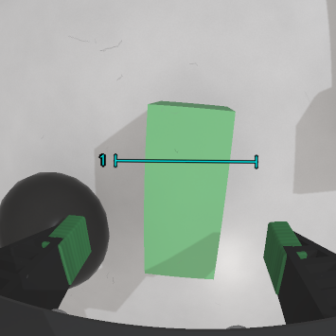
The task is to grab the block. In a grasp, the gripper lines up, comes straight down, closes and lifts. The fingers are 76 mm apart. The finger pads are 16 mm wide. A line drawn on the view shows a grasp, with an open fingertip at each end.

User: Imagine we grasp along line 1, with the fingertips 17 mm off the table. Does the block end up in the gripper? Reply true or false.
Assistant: true
